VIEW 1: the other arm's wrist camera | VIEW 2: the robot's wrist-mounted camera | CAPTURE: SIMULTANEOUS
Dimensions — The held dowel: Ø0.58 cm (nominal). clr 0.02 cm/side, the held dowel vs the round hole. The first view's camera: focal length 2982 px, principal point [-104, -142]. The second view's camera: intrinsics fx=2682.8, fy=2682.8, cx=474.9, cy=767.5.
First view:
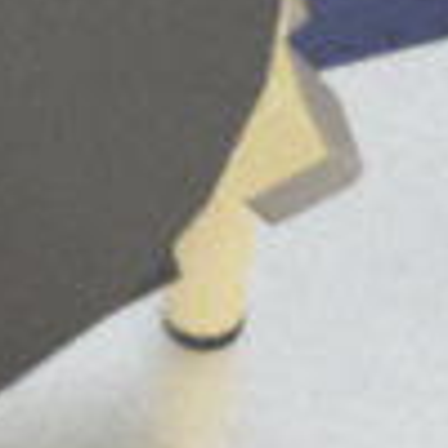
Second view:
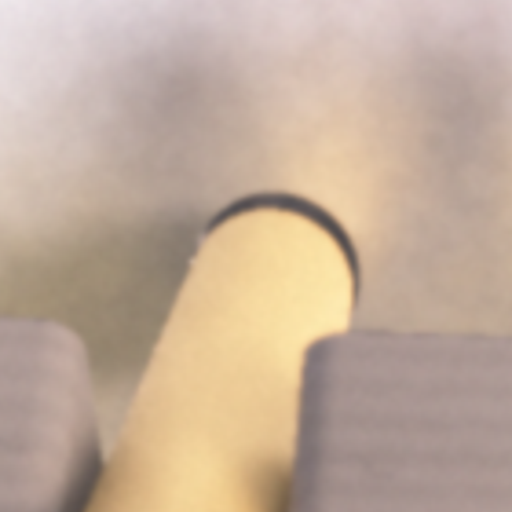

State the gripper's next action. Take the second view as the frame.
It's lined up and straight, so push it straight in.
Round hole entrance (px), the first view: [202, 317]
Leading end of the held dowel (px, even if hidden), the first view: [201, 307]
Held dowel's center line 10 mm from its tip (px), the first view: [213, 219]
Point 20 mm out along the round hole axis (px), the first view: [226, 135]
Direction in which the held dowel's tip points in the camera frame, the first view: [-0.01, 0.72, 0.70]
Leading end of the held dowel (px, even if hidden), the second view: [272, 286]
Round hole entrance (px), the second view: [276, 275]
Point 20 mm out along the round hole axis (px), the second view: [223, 450]
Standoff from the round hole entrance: 1.1 mm
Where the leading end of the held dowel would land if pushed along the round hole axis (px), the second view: [274, 278]
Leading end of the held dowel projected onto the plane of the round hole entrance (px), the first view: [200, 316]
